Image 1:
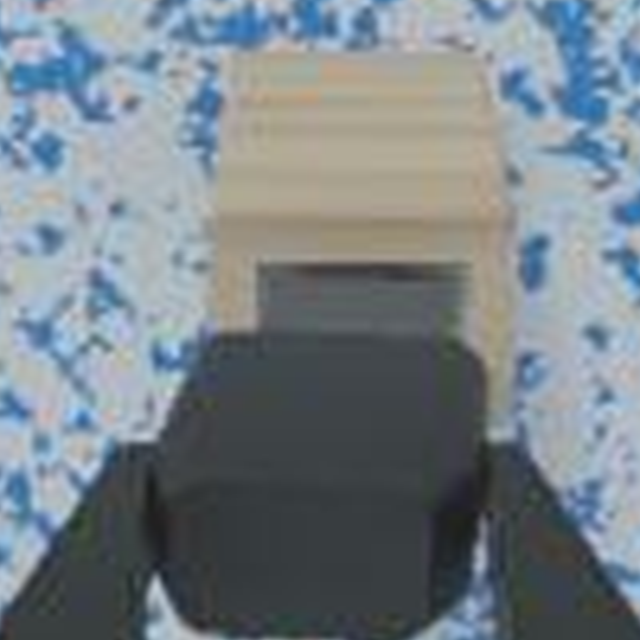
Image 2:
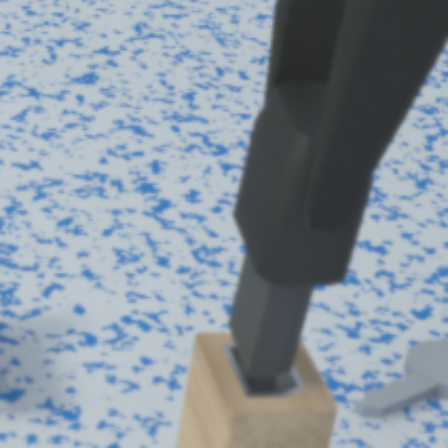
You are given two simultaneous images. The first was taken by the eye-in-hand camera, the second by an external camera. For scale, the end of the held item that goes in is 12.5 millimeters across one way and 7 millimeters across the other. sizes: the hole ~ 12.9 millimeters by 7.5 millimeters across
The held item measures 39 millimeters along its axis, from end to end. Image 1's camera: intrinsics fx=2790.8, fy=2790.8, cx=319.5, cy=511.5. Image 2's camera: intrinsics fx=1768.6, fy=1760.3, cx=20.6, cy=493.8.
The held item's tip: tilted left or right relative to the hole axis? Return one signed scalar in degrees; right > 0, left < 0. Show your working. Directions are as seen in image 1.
Tip at (368, 326)
30 mm back along its center line: (317, 500)
If it were straight, that would be at (376, 499)
The difference has a component of 58.7 px left
At about 16.77 px/mm, that's 58.7 / 16.77 = 3.5 mm
Its back end leans asin(3.5 / 30) = 7° that way, so its tip points right
Final answer: +7
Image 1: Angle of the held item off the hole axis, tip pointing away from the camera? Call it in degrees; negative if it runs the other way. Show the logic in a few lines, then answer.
Tip at (368, 326)
30 mm back along its center line: (317, 500)
If it were straight, that would be at (376, 499)
The difference has a component of 0.0 px towards the camera
At about 15.37 px/mm, that's 0.0 / 15.37 = 0.0 mm
Its back end leans asin(0.0 / 30) = 0° that way
Final answer: 0
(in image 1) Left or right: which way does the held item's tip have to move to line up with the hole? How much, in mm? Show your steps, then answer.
Tip at (368, 326), hole at (362, 326)
Gap along the axis ≈ 2.8 mm
Pushed straight in, it lands at (367, 312)
Its miss has a component of 5.5 px right
Scale that way ≈ 14.2 px/mm
Offset = 5.5 / 14.2 = 0.4 mm
Final answer: 0.4 mm left
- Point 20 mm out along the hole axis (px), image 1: (367, 434)
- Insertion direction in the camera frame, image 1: [0.00, -0.40, 0.91]
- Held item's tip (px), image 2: (260, 352)
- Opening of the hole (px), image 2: (264, 370)
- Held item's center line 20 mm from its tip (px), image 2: (291, 234)
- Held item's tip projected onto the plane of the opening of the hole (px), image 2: (257, 369)
